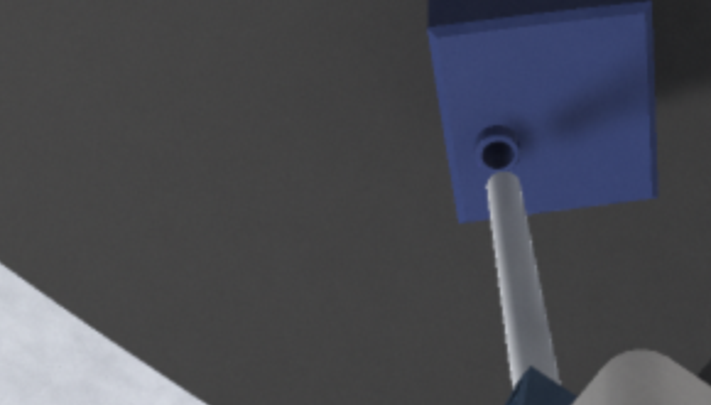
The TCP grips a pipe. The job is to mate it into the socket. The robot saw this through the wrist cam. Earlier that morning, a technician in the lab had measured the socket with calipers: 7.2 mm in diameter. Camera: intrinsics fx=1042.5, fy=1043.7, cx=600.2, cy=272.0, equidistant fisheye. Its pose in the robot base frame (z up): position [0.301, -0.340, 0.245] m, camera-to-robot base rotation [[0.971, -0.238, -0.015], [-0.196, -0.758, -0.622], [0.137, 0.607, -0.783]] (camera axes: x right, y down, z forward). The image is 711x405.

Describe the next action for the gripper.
Swing the pipe's tail end 10 degrees to the far side, pivoting on its tip. Then push it straight in.
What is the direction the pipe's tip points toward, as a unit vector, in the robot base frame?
[-0.04, -0.16, -0.99]
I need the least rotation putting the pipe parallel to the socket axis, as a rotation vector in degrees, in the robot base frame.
[9, -3, 0]
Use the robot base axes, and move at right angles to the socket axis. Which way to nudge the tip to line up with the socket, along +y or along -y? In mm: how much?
0 mm
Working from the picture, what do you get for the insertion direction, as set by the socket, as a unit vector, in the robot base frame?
[0.00, 0.00, -1.00]
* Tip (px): (503, 186)
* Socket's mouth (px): (498, 155)
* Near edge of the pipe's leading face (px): (501, 171)
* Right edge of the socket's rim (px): (514, 153)
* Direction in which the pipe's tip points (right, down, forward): [-0.15, -0.46, 0.87]
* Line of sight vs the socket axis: 31 degrees
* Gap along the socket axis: 12 mm
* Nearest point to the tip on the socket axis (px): (501, 185)
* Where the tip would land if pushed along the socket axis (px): (500, 156)
